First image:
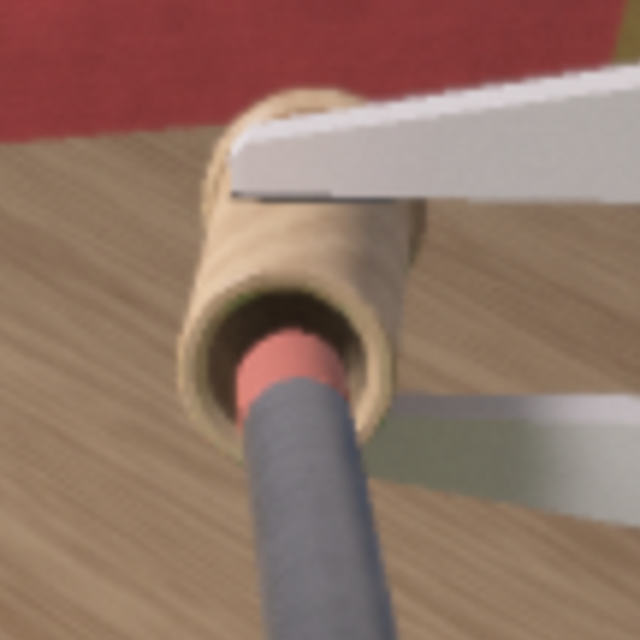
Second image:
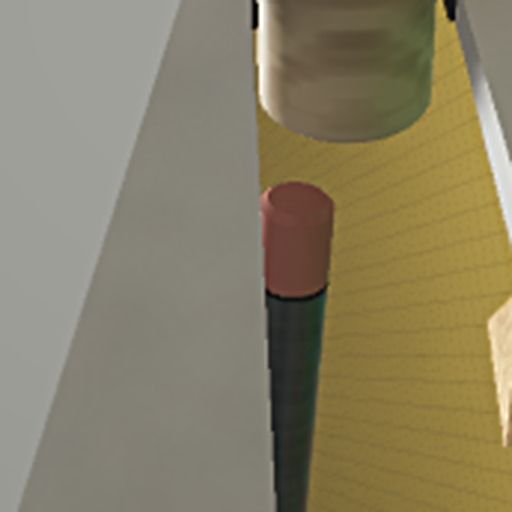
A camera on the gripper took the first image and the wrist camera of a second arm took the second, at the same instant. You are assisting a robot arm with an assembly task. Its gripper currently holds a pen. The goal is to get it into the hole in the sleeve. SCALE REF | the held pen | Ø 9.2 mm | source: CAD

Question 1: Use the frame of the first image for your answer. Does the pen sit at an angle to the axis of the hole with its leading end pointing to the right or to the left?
left

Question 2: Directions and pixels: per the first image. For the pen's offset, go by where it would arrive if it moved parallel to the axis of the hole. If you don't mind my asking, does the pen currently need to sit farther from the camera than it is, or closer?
farther

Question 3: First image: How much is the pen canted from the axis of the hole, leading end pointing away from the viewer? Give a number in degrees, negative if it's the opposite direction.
5.8

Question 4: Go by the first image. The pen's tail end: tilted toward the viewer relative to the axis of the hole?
yes
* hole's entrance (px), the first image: (286, 374)
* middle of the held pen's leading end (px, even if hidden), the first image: (290, 382)
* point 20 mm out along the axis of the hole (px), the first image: (268, 474)
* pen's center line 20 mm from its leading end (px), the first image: (304, 470)
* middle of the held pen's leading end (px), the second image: (297, 198)
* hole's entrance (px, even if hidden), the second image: (345, 91)
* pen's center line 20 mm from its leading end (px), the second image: (287, 331)
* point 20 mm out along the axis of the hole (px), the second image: (343, 222)
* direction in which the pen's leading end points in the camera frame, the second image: [0.05, -0.91, -0.42]
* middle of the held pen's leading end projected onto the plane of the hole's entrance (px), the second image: (296, 101)
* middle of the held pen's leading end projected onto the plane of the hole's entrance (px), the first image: (302, 313)
